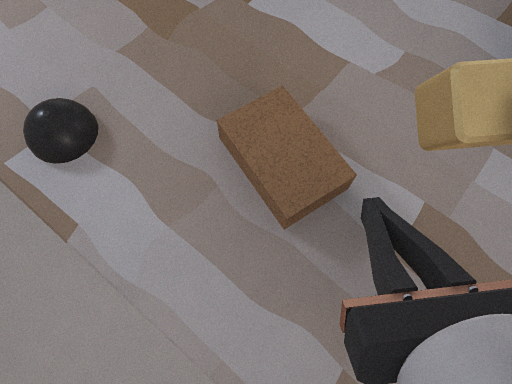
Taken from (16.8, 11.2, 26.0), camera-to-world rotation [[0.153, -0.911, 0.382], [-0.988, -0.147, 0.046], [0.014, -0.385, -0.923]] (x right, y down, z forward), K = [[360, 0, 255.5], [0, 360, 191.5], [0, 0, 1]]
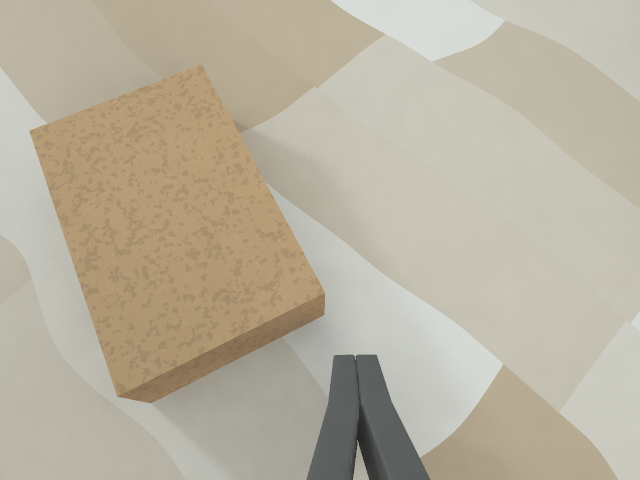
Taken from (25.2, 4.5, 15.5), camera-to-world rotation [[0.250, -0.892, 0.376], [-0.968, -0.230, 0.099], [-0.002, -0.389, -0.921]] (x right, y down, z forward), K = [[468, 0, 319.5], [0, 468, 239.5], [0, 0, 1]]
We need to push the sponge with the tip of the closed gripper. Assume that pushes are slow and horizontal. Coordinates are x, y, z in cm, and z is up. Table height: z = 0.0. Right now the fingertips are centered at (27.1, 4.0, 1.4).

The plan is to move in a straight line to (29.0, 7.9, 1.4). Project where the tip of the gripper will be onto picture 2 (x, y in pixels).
(246, 284)

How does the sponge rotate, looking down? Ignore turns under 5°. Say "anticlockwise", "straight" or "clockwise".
straight

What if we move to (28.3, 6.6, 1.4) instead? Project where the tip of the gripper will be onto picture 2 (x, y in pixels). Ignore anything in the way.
(279, 314)

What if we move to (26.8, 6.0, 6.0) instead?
(270, 336)

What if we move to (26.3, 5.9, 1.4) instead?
(281, 386)

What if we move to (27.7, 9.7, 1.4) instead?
(178, 309)
